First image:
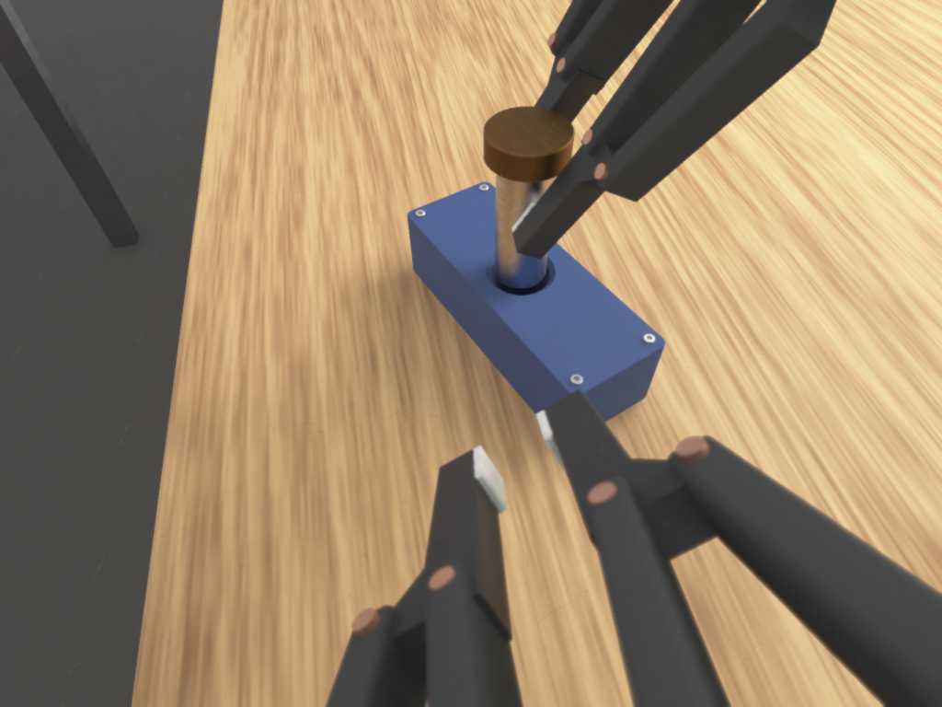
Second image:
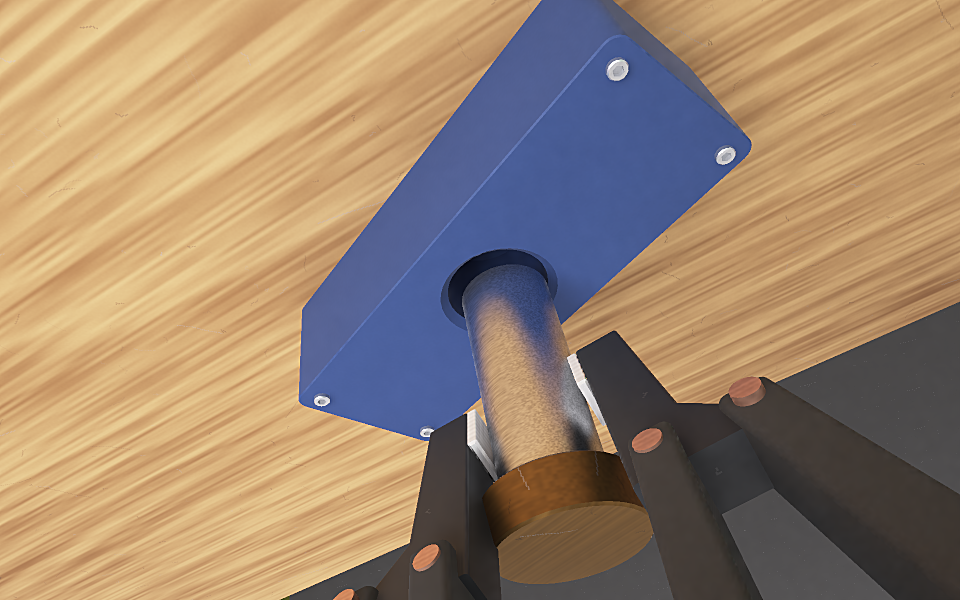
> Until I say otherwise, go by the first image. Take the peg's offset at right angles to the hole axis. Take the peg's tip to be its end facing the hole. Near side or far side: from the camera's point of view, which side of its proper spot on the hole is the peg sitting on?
Near side
